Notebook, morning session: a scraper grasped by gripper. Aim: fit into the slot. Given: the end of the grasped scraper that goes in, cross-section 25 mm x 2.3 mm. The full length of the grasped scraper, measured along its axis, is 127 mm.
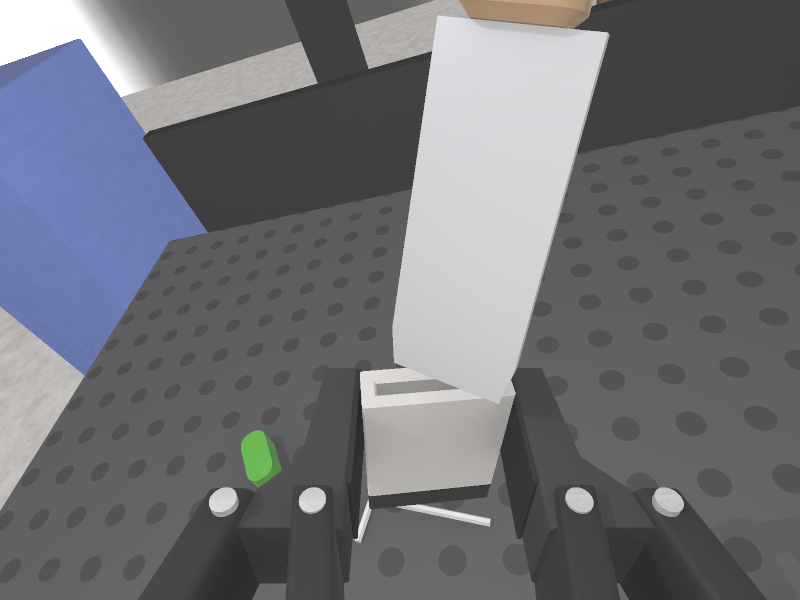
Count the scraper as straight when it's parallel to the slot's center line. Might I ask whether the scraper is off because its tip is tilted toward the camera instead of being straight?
Yes
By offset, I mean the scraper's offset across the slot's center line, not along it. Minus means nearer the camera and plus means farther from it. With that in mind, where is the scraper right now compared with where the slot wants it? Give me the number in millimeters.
-5.0 mm
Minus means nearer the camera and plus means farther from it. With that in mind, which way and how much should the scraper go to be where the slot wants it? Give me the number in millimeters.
+5.0 mm
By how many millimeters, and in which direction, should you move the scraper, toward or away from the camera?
5.0 mm away from the camera
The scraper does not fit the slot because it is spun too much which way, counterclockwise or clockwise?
clockwise
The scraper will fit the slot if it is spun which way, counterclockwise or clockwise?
counterclockwise
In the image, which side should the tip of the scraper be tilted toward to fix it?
Right
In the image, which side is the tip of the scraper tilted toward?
Left
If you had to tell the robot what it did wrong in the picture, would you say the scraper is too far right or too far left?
I'd say it's too far right.
